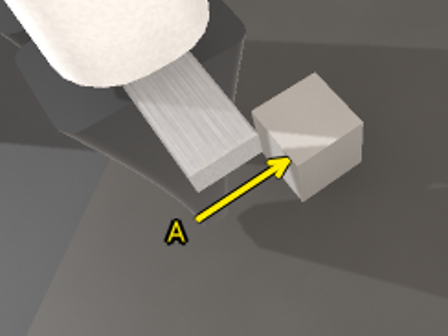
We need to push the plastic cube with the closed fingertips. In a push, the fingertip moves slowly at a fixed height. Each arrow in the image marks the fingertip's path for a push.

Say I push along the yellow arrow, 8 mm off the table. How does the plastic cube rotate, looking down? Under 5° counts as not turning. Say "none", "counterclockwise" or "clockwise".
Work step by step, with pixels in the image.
The push goes from (198, 218) to (286, 160).
In the image, it goes mostly right.
The center of mass is at (308, 137). Projected to the push's height, it's at (309, 145).
The push's line passes through the center of mass.
Pushing right, through the center of mass, slides it with almost no turn.
Answer: none
